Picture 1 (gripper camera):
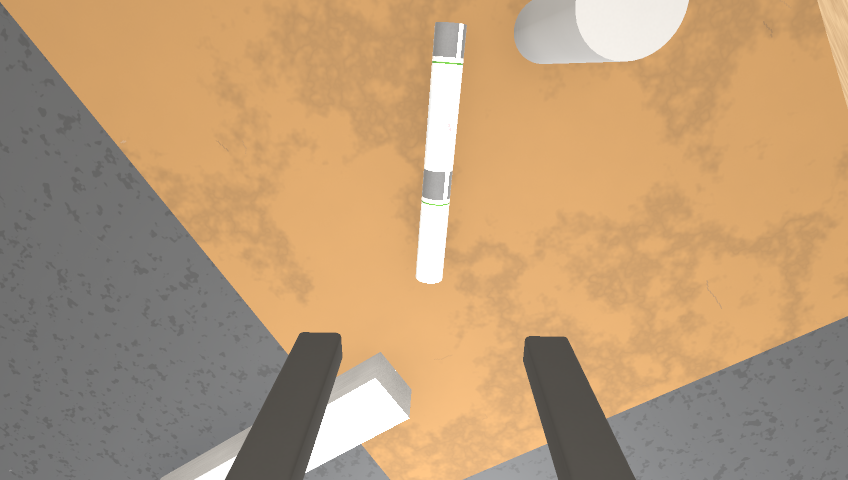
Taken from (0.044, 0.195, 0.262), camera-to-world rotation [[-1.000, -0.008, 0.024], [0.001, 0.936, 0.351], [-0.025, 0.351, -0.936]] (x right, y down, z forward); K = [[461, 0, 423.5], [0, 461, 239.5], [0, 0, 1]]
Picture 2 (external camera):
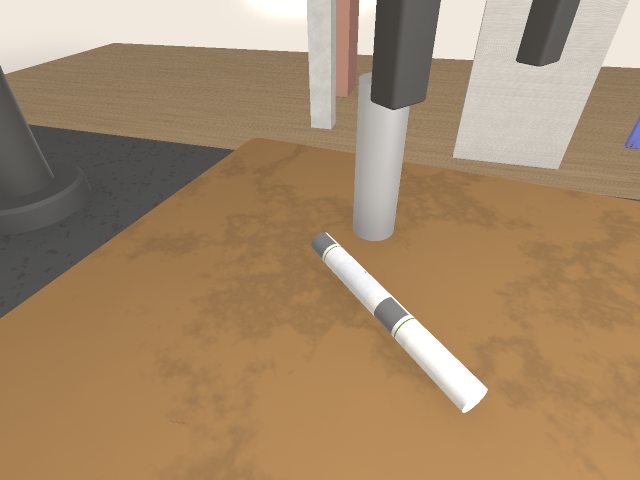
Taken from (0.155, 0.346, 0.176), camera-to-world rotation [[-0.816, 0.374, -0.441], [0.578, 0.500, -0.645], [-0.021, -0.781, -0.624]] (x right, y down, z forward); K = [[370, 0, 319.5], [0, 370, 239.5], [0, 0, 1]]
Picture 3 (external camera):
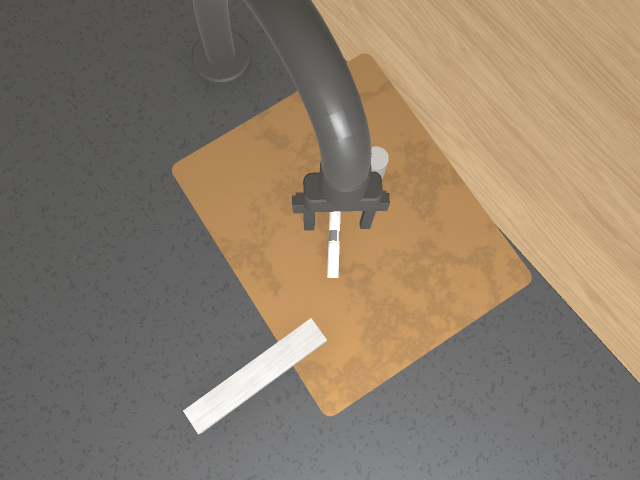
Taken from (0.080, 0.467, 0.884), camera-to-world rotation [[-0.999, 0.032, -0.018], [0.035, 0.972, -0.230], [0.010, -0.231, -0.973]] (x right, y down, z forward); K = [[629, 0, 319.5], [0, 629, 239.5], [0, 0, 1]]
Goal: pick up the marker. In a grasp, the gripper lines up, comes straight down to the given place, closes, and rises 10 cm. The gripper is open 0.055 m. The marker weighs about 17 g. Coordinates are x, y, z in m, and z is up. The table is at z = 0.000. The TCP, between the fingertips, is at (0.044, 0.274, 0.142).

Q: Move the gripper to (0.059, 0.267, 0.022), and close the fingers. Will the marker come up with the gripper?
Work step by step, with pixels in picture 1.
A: Open fingertips: (357, 208) and (458, 209)
Their height above the table: 0.022 m
Way in: clear.
Between the pads: nothing. They close 0.006 m short of it.
Answer: No.
